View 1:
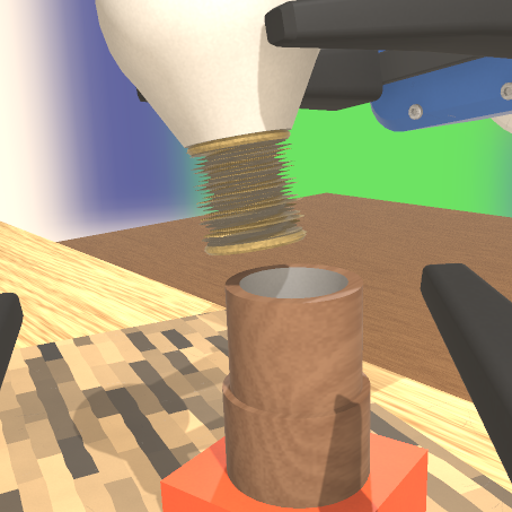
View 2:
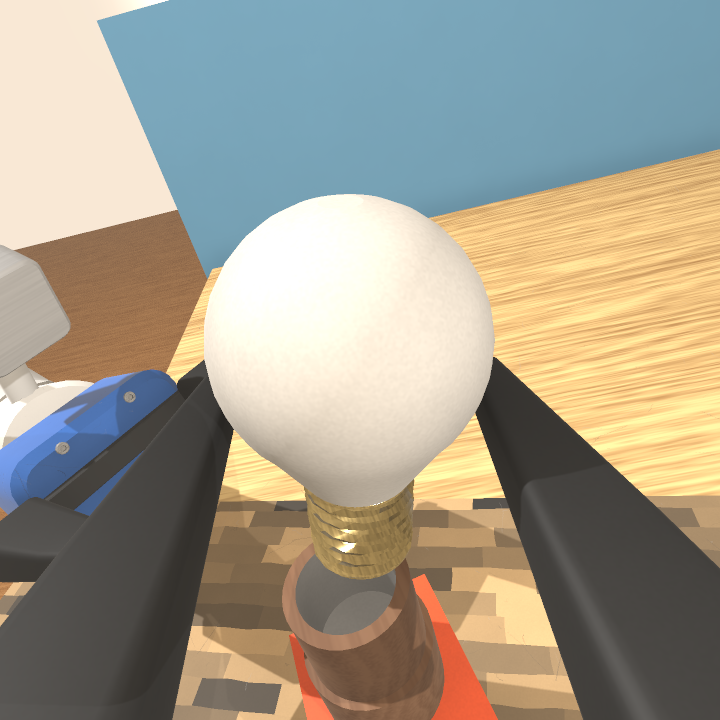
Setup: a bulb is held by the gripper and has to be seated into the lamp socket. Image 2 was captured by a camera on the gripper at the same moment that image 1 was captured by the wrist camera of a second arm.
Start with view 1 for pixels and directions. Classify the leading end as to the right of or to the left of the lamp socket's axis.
left
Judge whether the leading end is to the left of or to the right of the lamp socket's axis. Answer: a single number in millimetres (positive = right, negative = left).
-8.9
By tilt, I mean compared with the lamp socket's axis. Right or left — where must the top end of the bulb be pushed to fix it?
It must be pushed to the right.
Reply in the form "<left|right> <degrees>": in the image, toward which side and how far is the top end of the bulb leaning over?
left 7
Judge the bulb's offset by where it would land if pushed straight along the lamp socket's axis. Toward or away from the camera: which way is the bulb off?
Away from the camera
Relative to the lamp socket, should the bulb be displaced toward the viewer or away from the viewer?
Toward the viewer
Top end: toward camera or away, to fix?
toward
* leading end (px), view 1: [255, 245]
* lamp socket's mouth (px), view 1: [293, 281]
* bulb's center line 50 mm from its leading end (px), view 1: [220, 35]
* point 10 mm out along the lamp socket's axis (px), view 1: [292, 241]
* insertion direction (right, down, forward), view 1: [0.05, 0.96, 0.27]
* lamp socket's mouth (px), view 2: [345, 583]
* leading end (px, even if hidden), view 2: [362, 537]
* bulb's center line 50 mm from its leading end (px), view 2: [352, 376]
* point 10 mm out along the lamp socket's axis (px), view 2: [335, 560]
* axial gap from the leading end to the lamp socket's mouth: 9.0 mm
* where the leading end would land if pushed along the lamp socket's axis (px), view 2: [370, 558]
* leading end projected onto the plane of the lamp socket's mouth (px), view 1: [257, 281]
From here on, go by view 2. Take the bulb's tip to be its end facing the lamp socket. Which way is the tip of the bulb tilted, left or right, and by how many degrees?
Left, 10 degrees
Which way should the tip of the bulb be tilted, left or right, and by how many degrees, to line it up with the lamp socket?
Right, 10 degrees
